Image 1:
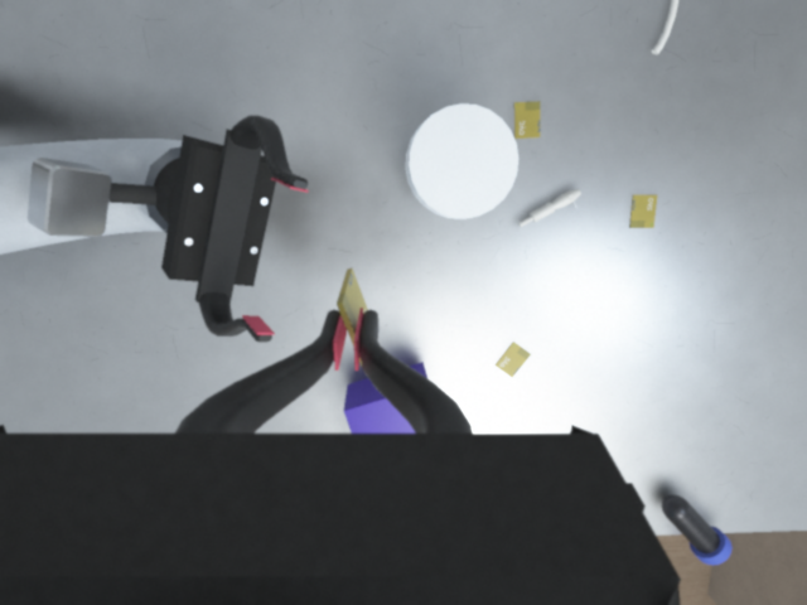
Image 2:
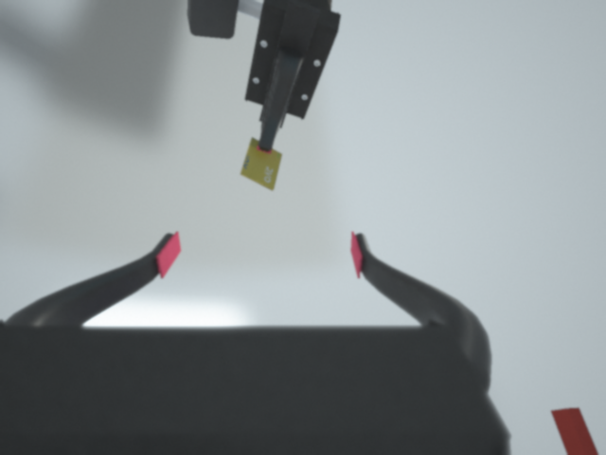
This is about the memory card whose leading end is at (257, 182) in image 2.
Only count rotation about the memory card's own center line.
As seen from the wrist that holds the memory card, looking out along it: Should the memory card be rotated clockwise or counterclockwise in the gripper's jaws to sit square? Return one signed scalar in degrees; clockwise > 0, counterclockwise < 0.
+17

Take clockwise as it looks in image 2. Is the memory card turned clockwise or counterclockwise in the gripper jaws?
Clockwise

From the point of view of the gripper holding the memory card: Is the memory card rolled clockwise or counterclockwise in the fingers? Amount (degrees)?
17° counterclockwise
